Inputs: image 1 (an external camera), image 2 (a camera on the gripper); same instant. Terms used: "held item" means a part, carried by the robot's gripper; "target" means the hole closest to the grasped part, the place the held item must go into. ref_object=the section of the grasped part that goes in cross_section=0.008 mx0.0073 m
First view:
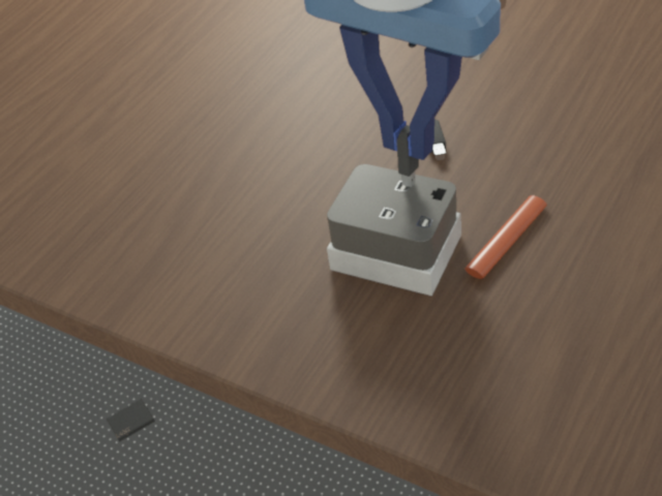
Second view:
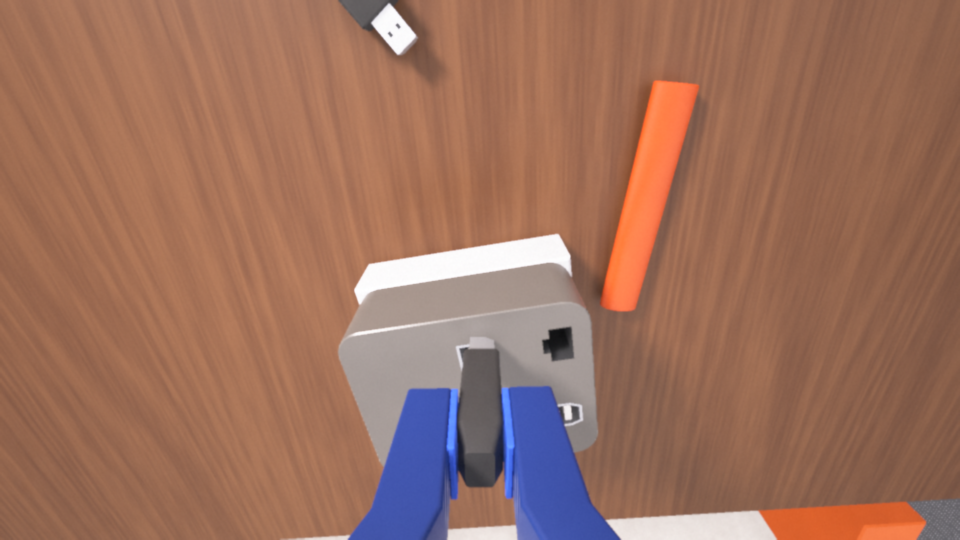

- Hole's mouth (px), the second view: (473, 357)
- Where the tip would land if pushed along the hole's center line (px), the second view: (482, 346)
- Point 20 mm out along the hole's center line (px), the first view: (401, 165)
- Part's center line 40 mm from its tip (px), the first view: (407, 137)
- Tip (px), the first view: (409, 183)
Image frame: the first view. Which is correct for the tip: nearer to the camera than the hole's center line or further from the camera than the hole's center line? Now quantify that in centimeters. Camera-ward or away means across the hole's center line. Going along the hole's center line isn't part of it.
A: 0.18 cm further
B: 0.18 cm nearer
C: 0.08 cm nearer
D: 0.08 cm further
A
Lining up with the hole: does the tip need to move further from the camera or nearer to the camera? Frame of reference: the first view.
Nearer
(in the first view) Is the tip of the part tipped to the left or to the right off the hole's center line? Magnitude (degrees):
Left, 2°
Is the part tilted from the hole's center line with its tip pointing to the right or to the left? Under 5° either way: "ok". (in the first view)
ok
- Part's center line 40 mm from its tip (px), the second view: (480, 444)
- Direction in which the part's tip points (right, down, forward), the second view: [0.01, -0.34, 0.94]
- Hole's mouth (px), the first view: (403, 186)
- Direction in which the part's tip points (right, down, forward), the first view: [0.08, 0.76, 0.65]
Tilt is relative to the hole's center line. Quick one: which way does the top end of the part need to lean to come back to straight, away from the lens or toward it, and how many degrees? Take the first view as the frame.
Toward the lens, 5°
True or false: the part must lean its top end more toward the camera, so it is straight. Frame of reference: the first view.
True
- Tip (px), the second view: (482, 347)
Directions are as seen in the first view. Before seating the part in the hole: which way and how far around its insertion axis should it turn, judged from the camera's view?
counterclockwise 9°
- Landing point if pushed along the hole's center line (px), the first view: (409, 184)
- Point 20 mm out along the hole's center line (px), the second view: (473, 403)
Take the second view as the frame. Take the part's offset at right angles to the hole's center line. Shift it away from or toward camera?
Away
